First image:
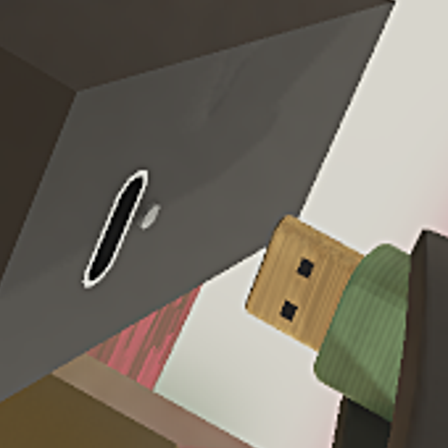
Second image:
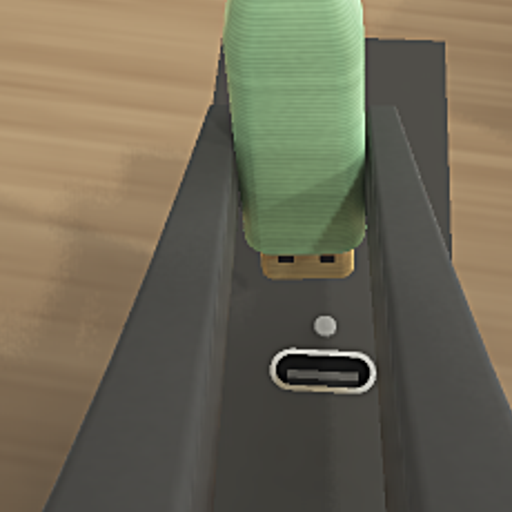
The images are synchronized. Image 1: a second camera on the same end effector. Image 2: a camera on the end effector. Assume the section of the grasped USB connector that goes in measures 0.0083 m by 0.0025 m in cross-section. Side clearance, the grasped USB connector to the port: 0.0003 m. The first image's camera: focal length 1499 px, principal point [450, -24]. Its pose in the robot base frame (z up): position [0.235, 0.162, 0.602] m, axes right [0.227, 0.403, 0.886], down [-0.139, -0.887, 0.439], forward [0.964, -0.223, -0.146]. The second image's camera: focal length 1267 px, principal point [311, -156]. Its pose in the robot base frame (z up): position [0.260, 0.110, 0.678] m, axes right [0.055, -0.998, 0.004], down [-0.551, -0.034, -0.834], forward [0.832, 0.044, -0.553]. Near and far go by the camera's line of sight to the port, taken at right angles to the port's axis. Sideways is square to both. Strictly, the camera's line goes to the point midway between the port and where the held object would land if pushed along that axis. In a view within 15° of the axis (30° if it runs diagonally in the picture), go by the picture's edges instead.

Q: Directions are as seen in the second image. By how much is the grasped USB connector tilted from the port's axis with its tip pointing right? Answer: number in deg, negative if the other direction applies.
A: 2
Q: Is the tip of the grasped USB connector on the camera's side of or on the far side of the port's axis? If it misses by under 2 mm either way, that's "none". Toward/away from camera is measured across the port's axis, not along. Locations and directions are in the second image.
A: far side
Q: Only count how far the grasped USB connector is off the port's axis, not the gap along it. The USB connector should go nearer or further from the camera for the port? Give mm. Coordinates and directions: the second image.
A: Nearer, 4.5 mm.
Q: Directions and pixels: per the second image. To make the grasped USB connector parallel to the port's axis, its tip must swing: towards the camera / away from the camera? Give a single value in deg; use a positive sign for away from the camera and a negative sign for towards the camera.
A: 1
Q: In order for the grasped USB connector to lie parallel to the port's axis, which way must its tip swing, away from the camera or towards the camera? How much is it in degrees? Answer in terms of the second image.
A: 1° away
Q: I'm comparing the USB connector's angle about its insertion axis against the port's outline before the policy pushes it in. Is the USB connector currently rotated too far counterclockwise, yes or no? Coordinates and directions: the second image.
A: Yes.
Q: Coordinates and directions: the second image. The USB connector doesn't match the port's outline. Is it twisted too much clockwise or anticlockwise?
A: anticlockwise
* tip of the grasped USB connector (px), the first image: [265, 262]
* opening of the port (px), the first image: [115, 228]
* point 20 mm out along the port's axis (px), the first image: [348, 372]
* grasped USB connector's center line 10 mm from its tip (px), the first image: [384, 327]
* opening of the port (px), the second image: [323, 371]
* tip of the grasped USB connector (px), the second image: [308, 267]
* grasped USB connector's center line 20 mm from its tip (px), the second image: [299, 126]
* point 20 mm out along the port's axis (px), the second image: [323, 250]
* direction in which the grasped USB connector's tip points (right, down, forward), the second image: [0.03, 0.78, 0.63]
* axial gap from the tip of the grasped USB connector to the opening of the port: 10.0 mm
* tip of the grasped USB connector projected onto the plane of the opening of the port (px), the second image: [308, 325]
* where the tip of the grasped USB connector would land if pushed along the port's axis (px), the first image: [155, 195]
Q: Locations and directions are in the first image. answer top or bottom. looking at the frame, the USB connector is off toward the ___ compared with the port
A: top
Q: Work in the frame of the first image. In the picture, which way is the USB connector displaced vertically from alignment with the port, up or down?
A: Up
